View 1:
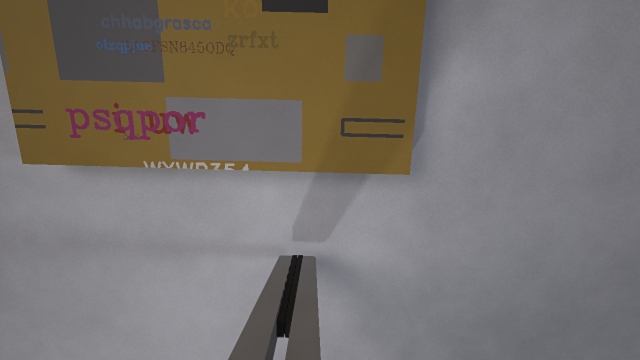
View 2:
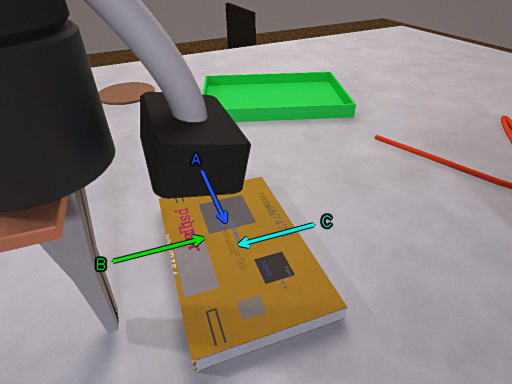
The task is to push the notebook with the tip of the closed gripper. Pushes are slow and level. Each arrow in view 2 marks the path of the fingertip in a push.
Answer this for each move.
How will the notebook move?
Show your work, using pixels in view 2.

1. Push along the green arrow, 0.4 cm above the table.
Center of mass: [236, 249]
Path: [113, 261] to [202, 238]
Looking along the push, its line passes 2.3 cm left of the center of mass.
Pushing on the left turns it clockwise.
Answer: It slides, and turns clockwise by about 10° (seen from above).
